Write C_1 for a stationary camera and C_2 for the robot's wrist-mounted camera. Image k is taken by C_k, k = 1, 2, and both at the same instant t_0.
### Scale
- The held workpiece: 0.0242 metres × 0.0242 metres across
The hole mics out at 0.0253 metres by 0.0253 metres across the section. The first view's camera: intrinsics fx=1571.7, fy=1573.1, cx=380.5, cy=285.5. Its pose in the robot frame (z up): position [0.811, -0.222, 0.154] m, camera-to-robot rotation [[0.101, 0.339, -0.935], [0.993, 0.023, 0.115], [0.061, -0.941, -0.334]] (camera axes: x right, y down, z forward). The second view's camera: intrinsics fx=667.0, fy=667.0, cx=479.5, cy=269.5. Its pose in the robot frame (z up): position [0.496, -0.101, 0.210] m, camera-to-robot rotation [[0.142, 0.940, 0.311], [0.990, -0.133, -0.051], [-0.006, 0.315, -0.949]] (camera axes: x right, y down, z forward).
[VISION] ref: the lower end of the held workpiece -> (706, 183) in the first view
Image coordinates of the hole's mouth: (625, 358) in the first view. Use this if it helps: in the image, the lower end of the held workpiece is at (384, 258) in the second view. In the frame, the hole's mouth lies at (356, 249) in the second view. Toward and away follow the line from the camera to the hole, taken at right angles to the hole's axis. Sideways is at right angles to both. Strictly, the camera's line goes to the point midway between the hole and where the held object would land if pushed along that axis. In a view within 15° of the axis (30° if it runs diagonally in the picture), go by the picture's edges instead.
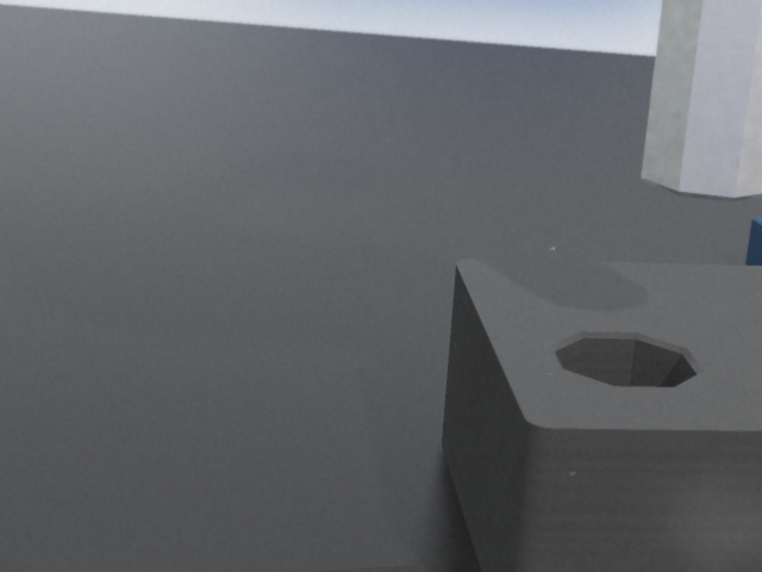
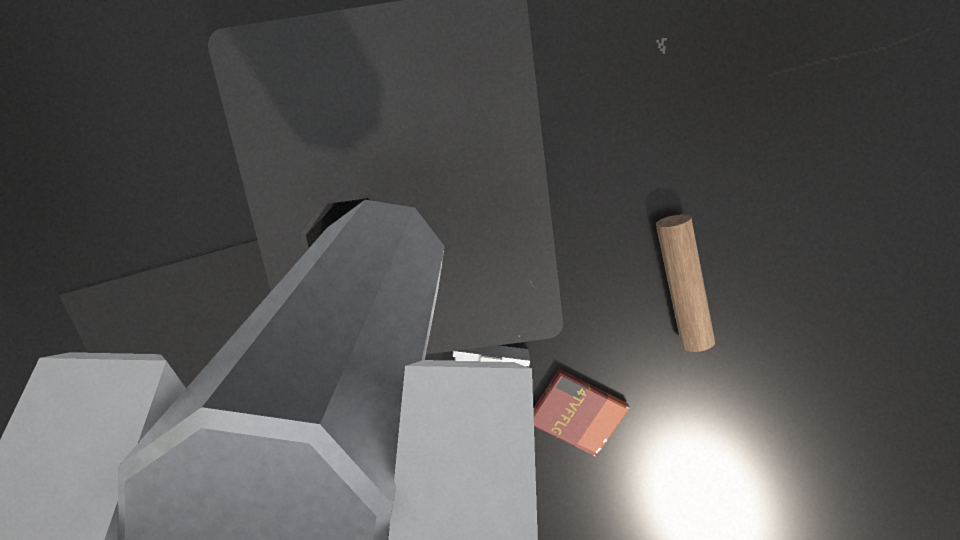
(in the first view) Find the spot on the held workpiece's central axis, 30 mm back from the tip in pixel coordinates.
(727, 24)
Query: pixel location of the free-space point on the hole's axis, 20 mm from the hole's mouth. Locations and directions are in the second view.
(341, 273)
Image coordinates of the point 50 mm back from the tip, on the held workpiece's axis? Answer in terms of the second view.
(331, 367)
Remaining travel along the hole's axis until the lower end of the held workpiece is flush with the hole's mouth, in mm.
33.2 mm
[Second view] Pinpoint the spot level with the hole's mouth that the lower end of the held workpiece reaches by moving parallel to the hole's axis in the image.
(402, 219)
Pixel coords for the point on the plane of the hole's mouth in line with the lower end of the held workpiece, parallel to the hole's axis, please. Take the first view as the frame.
(684, 347)
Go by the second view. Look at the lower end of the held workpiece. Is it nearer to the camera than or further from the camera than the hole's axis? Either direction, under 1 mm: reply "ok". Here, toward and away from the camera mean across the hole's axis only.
nearer
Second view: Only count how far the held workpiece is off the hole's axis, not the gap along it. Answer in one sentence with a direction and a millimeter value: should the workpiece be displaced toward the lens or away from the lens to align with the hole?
It should be displaced 13.0 mm away from the lens.
